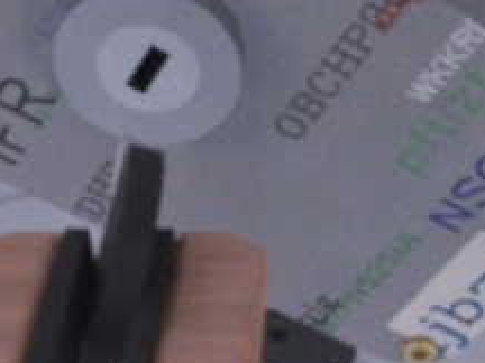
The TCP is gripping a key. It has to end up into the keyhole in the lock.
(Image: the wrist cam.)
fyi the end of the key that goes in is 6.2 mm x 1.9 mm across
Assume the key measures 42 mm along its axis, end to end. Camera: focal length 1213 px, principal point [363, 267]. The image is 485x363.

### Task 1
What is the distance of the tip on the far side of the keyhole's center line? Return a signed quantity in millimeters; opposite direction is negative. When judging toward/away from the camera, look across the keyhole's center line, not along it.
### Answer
-0.7
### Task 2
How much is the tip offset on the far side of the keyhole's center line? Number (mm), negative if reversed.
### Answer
-0.7
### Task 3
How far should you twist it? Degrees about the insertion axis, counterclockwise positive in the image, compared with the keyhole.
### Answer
-14
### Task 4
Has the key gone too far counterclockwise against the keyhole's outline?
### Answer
Yes
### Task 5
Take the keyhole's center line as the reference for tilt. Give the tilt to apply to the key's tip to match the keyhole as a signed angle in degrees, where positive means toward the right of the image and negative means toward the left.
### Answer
+3°
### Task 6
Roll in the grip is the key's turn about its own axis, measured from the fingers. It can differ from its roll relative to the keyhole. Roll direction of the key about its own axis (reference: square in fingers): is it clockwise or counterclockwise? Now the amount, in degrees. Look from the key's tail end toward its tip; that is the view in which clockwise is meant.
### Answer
Clockwise, 19°
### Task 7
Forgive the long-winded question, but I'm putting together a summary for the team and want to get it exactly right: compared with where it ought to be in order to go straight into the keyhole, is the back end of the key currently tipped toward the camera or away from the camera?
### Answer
Toward
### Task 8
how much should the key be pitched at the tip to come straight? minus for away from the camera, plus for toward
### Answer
+18°
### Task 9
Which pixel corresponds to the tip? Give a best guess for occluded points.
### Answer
[129, 140]
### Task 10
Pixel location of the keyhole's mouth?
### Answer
[147, 69]
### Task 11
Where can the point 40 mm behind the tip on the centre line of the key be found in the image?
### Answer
[112, 318]
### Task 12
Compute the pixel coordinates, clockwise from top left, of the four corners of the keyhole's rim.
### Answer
[151, 43], [171, 54], [144, 94], [124, 84]
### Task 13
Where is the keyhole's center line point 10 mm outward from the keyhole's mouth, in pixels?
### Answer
[135, 119]
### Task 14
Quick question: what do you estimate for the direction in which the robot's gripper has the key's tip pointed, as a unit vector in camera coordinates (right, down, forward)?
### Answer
[-0.14, -0.45, 0.88]
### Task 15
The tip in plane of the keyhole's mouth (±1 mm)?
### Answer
No
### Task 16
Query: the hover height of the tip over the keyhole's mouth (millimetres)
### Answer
15.0 mm
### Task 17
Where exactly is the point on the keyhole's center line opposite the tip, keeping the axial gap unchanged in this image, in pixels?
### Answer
[128, 146]
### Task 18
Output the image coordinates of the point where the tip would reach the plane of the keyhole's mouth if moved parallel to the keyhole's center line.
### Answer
[148, 64]
